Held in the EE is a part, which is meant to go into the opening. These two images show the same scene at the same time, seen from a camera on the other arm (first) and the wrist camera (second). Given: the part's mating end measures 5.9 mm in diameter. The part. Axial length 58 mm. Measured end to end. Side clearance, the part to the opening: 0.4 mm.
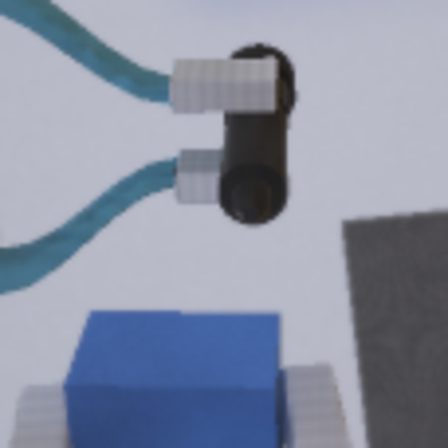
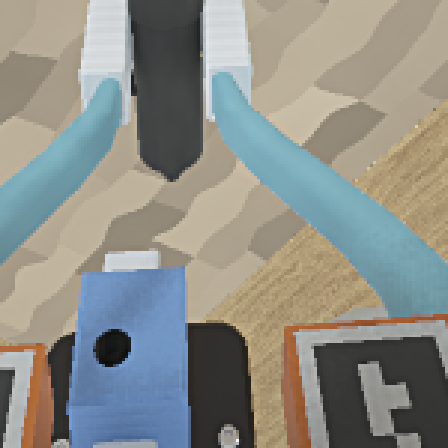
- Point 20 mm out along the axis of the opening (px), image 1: (184, 304)
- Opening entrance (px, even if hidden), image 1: (165, 390)
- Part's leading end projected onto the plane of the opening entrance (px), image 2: (175, 289)
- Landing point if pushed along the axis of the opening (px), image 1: (238, 320)
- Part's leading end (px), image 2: (172, 175)
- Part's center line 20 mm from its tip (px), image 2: (169, 86)
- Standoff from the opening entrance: 28 mm
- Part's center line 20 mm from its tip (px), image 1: (254, 158)
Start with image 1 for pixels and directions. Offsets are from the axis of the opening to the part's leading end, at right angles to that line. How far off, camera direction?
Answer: 13 mm too close to the camera.
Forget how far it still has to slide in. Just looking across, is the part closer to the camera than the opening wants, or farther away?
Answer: closer
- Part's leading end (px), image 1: (251, 215)
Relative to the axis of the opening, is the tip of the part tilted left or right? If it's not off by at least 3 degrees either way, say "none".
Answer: none
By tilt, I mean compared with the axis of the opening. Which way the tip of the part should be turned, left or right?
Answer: It should be turned to the left.
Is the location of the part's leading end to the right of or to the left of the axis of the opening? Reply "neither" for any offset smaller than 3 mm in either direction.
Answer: Right
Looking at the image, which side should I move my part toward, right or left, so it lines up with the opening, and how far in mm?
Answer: Left, 8 mm
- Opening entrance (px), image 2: (112, 347)
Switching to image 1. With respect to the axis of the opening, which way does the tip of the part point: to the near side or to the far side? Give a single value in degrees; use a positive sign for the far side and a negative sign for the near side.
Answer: -1
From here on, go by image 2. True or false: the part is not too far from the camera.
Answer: False
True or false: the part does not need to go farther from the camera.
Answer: True
